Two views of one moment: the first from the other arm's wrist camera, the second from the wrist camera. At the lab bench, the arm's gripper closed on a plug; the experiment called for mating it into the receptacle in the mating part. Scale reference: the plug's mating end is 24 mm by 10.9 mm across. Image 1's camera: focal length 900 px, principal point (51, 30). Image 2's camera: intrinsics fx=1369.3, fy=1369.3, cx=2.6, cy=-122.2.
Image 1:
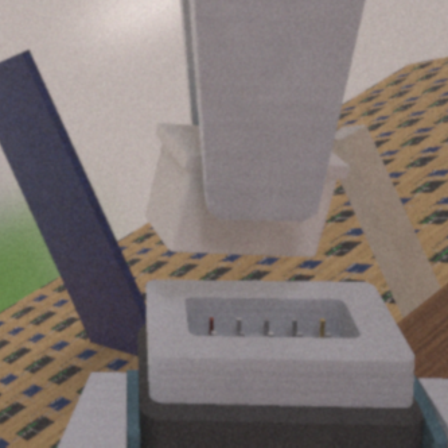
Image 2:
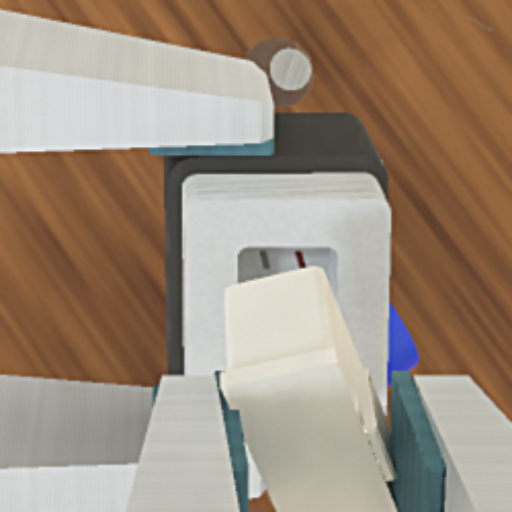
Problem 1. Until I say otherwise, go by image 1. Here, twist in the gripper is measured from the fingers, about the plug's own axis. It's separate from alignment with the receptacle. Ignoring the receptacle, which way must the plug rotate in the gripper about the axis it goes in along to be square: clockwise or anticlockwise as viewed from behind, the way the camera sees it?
clockwise
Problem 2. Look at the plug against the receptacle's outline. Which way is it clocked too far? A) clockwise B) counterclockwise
B
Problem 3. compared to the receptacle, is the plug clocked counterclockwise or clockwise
counterclockwise
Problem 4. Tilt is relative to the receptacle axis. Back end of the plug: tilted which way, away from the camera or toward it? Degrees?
Toward the camera, 2°
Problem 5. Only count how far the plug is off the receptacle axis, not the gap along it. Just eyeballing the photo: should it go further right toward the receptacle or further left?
It should go further right.
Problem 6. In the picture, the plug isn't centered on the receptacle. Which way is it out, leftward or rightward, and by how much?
Leftward, 5.9 mm
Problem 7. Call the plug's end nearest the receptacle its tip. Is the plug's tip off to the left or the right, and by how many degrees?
The left, 13°
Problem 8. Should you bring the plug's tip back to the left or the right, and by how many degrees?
The right, 13°
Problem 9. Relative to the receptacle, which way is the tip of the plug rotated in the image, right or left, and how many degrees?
Left, 13 degrees
